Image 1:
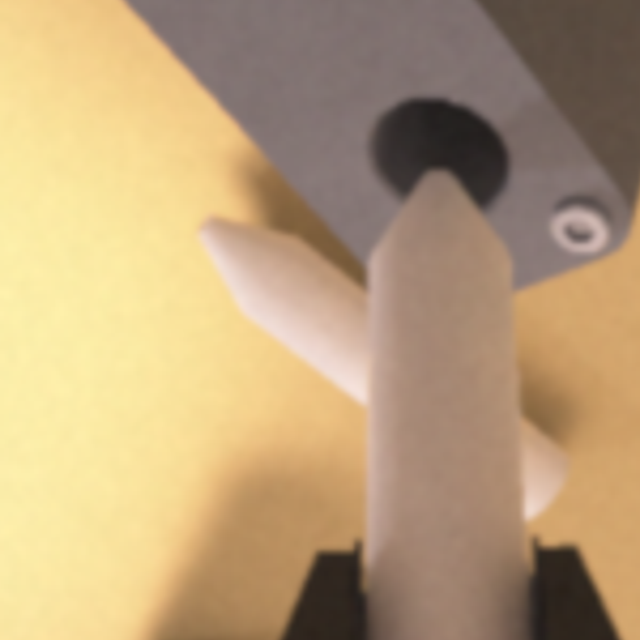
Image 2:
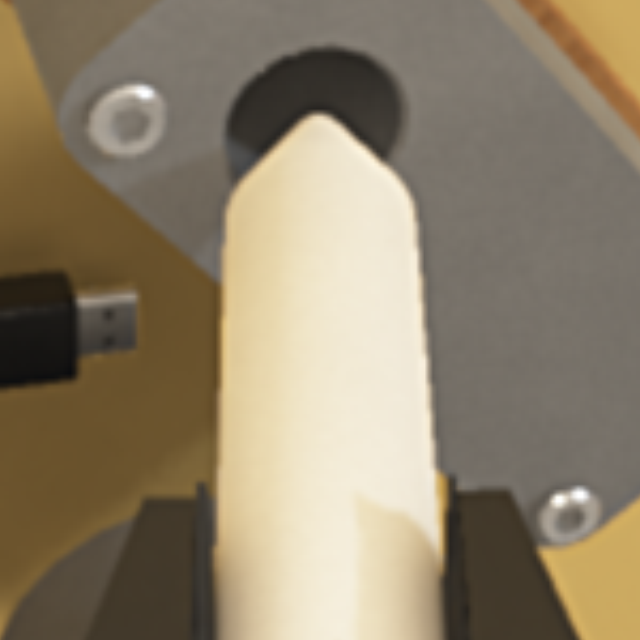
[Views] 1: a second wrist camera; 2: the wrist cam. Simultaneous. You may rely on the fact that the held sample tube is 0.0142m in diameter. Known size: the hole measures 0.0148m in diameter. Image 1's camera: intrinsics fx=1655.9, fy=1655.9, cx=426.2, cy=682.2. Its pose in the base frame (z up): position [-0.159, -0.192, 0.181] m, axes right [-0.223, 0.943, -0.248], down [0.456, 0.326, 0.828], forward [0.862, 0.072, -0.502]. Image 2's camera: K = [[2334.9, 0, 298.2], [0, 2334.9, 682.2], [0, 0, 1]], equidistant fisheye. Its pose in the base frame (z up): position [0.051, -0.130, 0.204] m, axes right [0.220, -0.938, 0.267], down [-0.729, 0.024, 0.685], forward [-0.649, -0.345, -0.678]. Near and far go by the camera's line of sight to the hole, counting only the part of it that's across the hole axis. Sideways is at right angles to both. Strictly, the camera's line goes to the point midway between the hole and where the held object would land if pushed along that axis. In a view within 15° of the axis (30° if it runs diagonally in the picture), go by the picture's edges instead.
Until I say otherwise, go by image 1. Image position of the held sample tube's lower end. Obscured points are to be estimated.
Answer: [438, 183]
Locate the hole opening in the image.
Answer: [439, 160]
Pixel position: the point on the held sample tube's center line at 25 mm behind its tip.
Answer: [442, 363]
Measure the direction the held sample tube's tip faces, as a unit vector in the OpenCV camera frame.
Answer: [-0.01, -0.85, 0.53]
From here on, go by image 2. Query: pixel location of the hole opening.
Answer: [315, 131]
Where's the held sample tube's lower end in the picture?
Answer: [318, 134]
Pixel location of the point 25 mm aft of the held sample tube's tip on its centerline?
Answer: [322, 324]
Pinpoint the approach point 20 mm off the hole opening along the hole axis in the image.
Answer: [389, 268]
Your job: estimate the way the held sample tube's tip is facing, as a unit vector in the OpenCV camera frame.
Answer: [-0.01, -0.72, 0.69]
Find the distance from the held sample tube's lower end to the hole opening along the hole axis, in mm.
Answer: 2.1 mm
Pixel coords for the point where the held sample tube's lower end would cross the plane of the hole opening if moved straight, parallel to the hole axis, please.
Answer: [310, 120]
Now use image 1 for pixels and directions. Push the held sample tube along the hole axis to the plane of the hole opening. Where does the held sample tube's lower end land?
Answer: [443, 169]
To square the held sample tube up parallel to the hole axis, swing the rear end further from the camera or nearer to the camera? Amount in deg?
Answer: further, 5°
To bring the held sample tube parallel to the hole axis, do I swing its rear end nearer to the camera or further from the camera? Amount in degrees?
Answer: further, 5°
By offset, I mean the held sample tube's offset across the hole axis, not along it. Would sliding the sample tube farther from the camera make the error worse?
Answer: Yes
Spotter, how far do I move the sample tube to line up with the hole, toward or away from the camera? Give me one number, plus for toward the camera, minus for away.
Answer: +1.0 mm
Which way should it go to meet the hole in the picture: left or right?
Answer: Left
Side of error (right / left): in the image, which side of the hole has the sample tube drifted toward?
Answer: Right
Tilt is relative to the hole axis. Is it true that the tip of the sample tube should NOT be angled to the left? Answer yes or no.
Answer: yes
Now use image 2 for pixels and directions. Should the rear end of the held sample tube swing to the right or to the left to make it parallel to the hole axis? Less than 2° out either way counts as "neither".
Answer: right
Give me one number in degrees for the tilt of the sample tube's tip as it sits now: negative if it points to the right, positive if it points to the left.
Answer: -14°
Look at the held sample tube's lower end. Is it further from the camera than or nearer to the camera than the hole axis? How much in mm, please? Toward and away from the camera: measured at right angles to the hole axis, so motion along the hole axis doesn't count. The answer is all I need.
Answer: nearer, 1.2 mm
